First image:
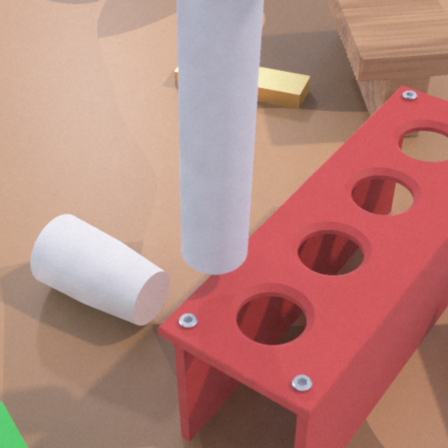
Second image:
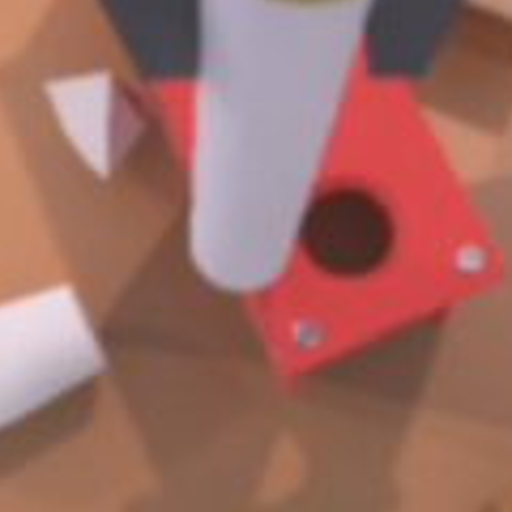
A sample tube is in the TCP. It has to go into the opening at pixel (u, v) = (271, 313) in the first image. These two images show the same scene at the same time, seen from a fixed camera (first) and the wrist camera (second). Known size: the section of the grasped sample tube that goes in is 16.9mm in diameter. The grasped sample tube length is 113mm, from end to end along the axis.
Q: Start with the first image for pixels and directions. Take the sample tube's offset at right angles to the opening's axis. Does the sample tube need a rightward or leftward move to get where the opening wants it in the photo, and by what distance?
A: Rightward, 15 mm

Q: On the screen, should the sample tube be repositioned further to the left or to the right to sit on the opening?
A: It should be repositioned further to the right.

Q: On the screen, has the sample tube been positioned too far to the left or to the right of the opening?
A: It has been positioned too far to the left.

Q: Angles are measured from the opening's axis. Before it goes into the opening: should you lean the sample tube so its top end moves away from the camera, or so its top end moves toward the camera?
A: away

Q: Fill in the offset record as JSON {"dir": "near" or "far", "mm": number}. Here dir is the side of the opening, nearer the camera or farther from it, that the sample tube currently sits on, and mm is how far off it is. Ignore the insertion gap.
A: {"dir": "far", "mm": 14}

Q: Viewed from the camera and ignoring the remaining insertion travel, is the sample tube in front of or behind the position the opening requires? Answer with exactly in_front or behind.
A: behind

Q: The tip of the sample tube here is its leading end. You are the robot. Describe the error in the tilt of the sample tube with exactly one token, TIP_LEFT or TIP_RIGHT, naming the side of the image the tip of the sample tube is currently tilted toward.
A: TIP_LEFT

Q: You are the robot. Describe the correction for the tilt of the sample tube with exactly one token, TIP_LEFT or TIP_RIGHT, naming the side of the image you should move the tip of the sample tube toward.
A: TIP_RIGHT
